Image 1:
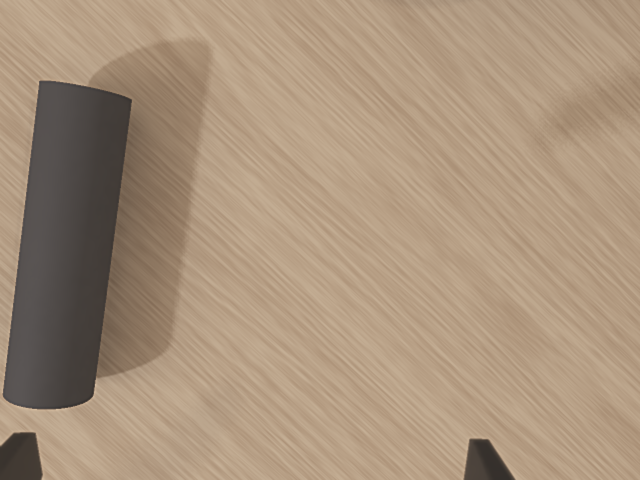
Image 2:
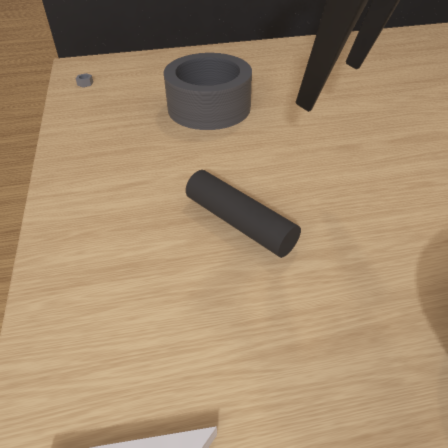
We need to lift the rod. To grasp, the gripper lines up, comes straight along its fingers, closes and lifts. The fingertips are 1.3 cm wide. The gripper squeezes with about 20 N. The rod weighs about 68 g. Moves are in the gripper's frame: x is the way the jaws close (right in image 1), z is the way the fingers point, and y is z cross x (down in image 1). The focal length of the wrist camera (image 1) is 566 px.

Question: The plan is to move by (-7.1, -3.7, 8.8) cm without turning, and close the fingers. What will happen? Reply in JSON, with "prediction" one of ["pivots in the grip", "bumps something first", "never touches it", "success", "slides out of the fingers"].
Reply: {"prediction": "never touches it"}

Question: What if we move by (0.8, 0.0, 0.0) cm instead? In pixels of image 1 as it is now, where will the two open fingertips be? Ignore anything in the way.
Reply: (79, 455) and (504, 460)

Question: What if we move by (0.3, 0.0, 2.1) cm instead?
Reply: (92, 391) and (454, 397)
